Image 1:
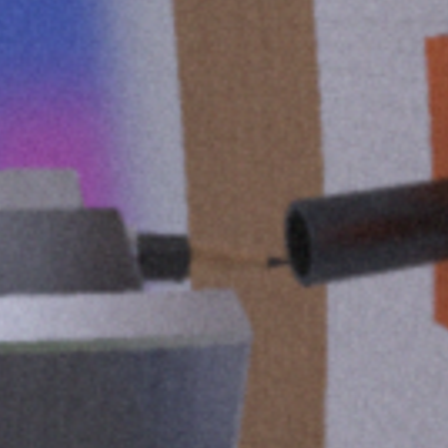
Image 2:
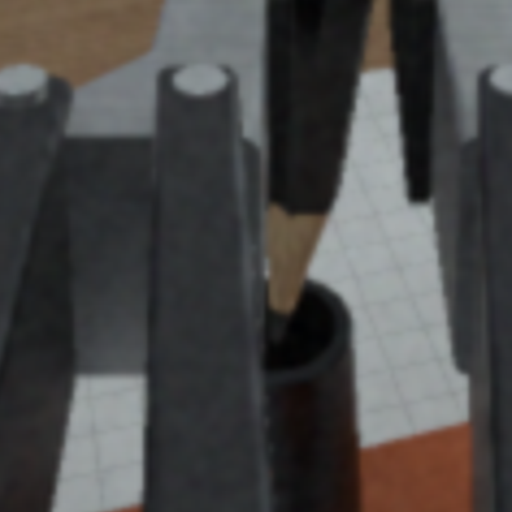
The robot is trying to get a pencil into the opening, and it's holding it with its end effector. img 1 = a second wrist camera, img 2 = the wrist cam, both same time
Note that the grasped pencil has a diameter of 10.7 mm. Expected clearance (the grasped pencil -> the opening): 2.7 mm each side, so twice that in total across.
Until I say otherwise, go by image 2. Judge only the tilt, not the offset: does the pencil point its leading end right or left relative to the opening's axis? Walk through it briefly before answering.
Leading end at (275, 339)
50 mm back along its center line: (328, 23)
If it were straight, that would be at (252, 21)
The difference has a component of 75.9 px right
At about 8.29 px/mm, that's 75.9 / 8.29 = 9.2 mm
Its tail end leans asin(9.2 / 50) = 11° that way, so its leading end points left
Final answer: left
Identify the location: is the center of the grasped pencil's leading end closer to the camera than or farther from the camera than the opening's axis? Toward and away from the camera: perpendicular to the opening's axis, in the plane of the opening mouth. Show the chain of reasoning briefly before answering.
Image 2: leading end at (275, 339), opening at (279, 326)
Image 1: leading end at (289, 262), opening at (299, 243)
Let g be the gap along the axis, d the offset away from image 2's camera, and s the offset to the right in image 2
s ≈ -0.6 mm
In image 2 it looks -1.5 mm out along the axis: 0.72 g + 0.7 d = -1.5
In image 1 it looks 2.7 mm out along the axis: 0.93 g + 0.33 d - 0.15 s = 2.7
Solving: g = 5.6 mm, d = -7.9 mm
Final answer: closer
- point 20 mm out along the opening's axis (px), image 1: (217, 255)
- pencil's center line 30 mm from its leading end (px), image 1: (161, 258)
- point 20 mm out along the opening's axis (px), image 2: (270, 211)
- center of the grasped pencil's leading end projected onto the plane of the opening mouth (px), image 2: (278, 371)
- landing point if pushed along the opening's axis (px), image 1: (312, 258)
